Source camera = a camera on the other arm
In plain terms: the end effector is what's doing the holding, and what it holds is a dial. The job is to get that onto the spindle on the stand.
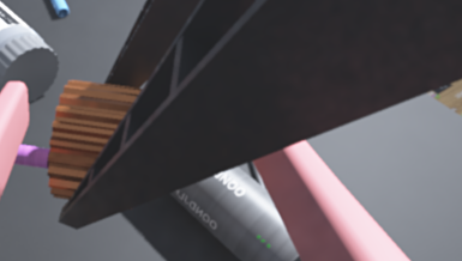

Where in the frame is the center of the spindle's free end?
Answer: [49, 158]

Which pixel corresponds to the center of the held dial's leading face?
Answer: [64, 138]

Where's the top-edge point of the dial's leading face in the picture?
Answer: [72, 85]

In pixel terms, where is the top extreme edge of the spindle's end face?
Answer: [50, 149]

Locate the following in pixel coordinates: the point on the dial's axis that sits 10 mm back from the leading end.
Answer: [97, 143]

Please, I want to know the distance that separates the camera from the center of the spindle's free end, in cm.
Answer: 15.0 cm

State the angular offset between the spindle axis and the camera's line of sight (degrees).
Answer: 78

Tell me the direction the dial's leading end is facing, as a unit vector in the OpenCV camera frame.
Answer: [-0.98, -0.13, 0.12]

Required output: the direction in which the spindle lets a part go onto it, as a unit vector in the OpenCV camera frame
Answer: [-0.99, -0.12, 0.08]

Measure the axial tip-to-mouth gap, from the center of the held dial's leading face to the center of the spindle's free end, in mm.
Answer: 5.2

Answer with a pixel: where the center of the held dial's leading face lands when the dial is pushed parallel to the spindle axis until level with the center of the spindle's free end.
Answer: [47, 136]

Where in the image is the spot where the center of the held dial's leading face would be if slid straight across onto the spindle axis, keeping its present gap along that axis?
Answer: [65, 161]

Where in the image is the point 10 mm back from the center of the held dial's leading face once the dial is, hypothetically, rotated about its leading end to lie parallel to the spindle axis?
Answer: [97, 142]

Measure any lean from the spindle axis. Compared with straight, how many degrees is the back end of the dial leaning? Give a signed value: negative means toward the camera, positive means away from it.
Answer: -2°

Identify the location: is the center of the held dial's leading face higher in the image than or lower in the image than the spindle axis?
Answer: higher

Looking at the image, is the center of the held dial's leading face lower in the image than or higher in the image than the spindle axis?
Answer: higher

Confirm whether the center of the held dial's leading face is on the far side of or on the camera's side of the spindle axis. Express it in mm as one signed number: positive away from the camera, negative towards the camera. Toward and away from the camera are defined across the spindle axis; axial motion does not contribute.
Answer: -7.4

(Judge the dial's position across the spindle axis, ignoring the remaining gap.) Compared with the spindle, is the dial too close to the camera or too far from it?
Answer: Too close
